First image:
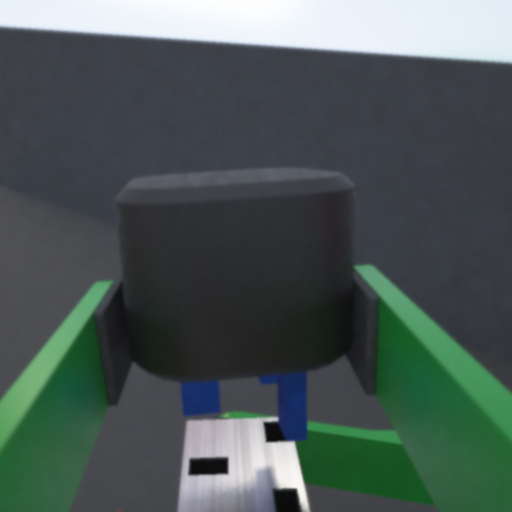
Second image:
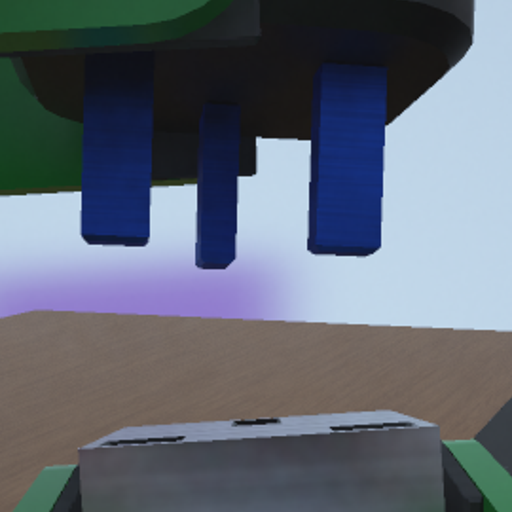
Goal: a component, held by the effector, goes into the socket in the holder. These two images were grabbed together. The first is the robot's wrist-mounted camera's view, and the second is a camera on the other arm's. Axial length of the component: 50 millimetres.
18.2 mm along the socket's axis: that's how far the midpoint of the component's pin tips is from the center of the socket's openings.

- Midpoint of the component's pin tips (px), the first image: [235, 407]
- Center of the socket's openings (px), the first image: [240, 465]
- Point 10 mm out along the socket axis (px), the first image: [237, 430]
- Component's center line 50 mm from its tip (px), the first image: [224, 176]
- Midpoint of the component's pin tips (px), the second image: [221, 259]
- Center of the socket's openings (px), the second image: [256, 426]
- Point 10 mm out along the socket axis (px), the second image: [250, 333]
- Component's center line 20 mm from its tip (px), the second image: [226, 71]
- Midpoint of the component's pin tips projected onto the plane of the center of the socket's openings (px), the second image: [232, 428]
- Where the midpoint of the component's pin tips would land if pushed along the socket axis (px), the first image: [239, 473]
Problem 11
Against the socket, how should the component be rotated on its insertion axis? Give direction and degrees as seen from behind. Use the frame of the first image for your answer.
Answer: Clockwise 8°
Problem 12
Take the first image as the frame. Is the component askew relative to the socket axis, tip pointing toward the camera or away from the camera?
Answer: Toward
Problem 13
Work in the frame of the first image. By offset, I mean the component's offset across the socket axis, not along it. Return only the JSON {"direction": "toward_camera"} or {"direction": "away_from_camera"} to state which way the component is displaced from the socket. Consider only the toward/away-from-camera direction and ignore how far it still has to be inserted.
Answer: {"direction": "toward_camera"}
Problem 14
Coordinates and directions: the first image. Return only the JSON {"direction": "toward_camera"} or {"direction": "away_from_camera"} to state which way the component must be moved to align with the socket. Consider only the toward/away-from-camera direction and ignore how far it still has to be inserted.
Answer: {"direction": "away_from_camera"}
